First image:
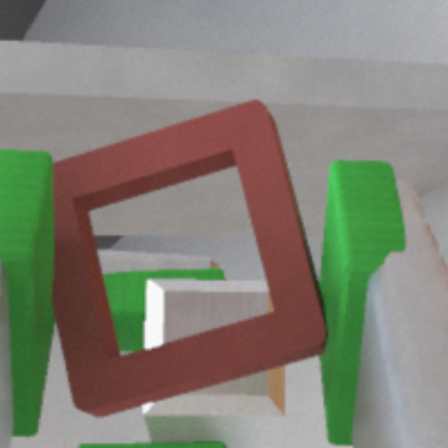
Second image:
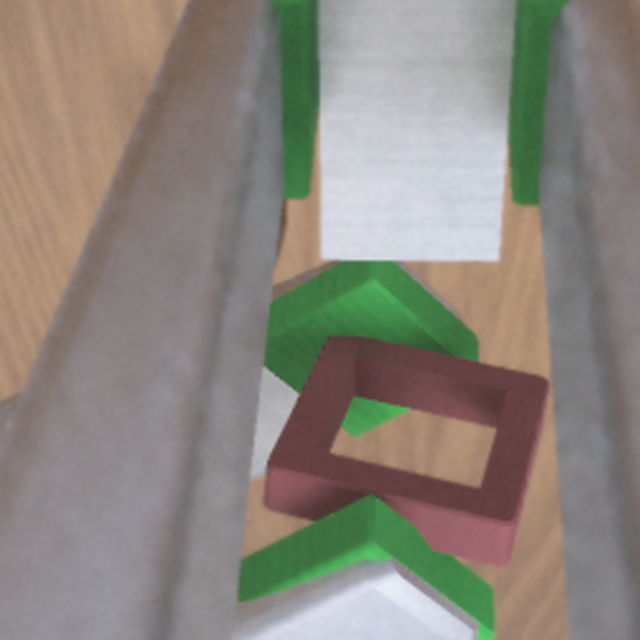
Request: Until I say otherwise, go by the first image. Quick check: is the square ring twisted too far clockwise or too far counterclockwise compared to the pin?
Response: counterclockwise

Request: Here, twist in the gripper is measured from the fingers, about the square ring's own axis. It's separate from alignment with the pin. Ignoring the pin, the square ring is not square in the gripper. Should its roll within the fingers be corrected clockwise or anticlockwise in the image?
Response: Clockwise

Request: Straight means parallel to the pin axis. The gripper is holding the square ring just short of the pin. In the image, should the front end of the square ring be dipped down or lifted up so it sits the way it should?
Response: down

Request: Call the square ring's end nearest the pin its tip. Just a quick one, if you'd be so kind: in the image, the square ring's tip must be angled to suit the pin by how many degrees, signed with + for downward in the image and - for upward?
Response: +5°

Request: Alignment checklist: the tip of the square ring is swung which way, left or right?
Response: right

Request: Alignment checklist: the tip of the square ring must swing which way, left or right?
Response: left

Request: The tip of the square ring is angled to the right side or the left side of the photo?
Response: It is angled to the right side.

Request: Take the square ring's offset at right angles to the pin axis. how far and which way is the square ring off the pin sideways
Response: 2.7 mm left

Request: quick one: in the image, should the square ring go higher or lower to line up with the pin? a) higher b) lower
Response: b
